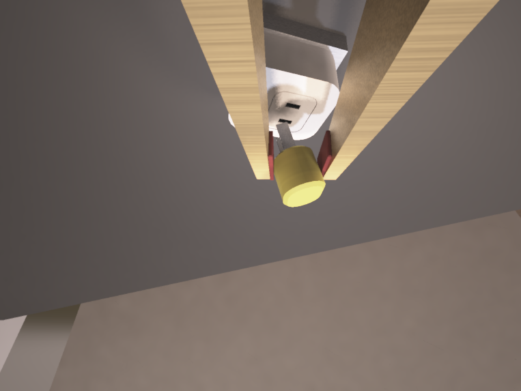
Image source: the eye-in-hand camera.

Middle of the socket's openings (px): (288, 114)
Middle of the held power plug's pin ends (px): (281, 130)
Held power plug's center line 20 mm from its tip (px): (291, 161)
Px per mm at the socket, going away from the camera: 1.3
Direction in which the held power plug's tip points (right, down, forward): [-0.26, -0.90, 0.35]
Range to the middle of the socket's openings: 14.2 cm
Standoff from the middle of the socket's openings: 8.2 mm
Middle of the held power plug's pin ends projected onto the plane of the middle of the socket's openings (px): (280, 119)
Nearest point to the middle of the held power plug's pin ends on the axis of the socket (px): (289, 125)
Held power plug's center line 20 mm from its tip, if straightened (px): (281, 161)
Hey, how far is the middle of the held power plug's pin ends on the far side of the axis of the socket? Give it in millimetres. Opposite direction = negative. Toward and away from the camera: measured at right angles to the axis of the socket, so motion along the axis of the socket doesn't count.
+3.8
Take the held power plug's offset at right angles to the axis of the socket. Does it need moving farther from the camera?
No.
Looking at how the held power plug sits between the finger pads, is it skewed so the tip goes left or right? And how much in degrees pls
Left, 17 deg
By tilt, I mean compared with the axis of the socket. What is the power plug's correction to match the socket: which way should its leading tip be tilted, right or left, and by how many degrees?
Right, 15 degrees
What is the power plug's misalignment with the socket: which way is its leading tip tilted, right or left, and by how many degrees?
Left, 15 degrees
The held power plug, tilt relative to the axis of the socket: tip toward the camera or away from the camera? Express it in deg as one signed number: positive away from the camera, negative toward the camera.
-3
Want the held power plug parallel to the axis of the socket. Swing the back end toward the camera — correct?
Yes
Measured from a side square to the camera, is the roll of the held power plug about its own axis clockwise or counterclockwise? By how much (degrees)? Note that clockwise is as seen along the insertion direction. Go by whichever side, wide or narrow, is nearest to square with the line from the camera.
Clockwise, 12 deg
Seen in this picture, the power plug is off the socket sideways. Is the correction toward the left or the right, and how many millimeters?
Toward the right, 4.6 mm
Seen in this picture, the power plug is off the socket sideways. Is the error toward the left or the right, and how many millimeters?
Toward the left, 4.6 mm
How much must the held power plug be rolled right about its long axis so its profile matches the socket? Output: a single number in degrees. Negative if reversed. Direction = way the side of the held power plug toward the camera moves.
+18
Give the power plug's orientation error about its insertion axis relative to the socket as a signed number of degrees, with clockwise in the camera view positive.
-18°
